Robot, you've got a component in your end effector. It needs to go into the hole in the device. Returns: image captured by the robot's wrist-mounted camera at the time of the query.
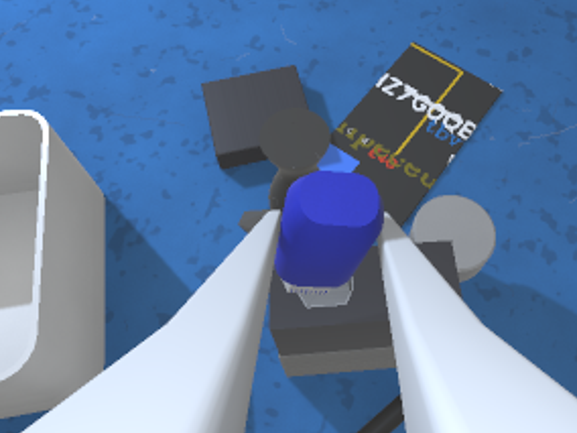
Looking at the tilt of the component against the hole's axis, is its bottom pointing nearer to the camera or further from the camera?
Further
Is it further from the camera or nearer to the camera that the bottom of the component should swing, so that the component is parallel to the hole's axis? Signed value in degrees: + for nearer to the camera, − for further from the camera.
2
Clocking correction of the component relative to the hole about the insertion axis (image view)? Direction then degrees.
CCW 5 deg
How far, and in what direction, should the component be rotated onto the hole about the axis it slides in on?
5 degrees counterclockwise
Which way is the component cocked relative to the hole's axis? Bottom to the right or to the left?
Left
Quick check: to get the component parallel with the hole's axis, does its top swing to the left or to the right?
Left
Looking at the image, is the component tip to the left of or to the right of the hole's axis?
Left
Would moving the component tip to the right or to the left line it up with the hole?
Right
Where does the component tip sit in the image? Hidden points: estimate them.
(308, 274)
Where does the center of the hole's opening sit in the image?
(325, 286)
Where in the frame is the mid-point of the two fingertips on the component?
(328, 217)
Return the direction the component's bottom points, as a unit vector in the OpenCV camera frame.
[-0.17, 0.42, 0.89]
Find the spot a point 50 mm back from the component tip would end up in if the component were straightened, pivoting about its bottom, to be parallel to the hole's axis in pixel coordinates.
(301, 201)
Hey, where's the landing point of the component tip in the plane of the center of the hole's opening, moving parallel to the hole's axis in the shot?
(309, 287)
